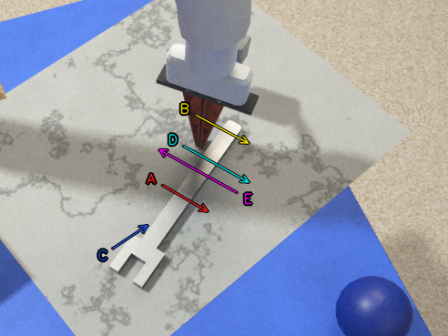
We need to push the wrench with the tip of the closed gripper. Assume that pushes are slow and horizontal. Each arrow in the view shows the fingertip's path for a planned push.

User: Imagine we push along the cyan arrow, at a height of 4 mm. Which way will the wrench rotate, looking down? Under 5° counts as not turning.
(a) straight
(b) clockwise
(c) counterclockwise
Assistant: b
